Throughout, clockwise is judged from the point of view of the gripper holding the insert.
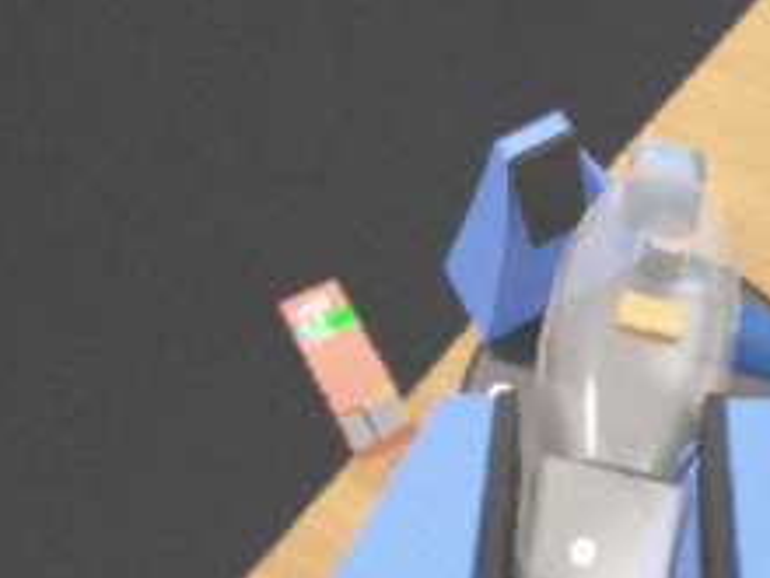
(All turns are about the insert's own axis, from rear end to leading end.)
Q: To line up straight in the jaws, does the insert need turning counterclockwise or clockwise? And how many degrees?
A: Counterclockwise, 11°
